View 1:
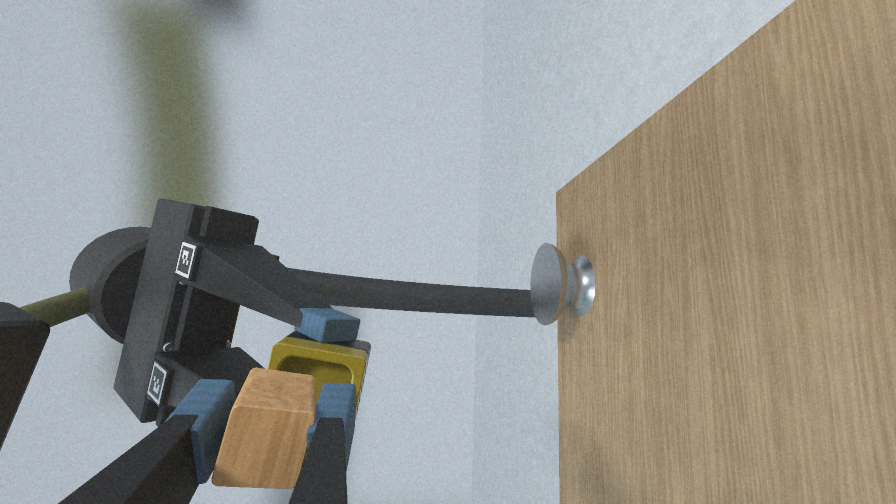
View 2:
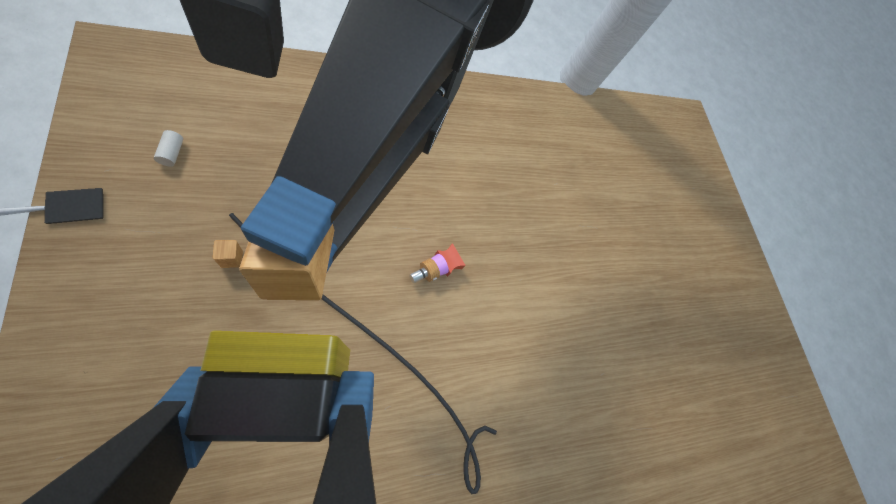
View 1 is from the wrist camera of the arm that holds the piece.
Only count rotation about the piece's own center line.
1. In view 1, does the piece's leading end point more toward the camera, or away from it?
away
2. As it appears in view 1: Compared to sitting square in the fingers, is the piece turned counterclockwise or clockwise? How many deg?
clockwise, 11 degrees
